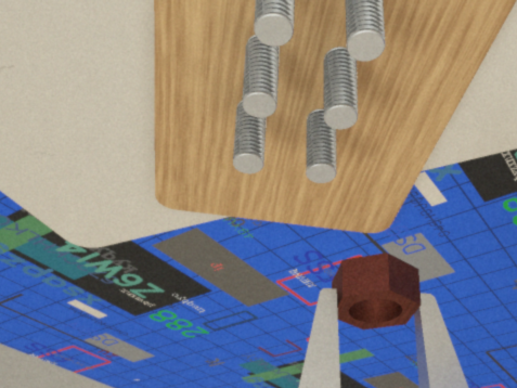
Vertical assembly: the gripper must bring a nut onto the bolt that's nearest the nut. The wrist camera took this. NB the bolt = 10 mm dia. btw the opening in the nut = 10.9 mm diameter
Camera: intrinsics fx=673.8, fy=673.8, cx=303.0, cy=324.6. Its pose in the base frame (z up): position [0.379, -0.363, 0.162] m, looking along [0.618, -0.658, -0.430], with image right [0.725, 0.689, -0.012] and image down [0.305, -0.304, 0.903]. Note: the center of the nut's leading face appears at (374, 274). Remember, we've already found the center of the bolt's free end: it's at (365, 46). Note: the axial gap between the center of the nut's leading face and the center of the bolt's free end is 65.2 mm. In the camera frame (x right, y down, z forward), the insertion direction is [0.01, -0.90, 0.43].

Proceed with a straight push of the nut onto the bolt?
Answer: Yes. It's lined up and straight, so guide it straight on.

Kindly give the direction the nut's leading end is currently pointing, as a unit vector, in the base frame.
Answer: [0.00, 0.00, -1.00]
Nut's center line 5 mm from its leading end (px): (374, 295)
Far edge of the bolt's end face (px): (366, 61)
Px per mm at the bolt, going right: 4.0
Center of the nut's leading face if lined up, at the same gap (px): (374, 274)
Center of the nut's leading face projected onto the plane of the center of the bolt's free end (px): (365, 46)
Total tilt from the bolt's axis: 0°
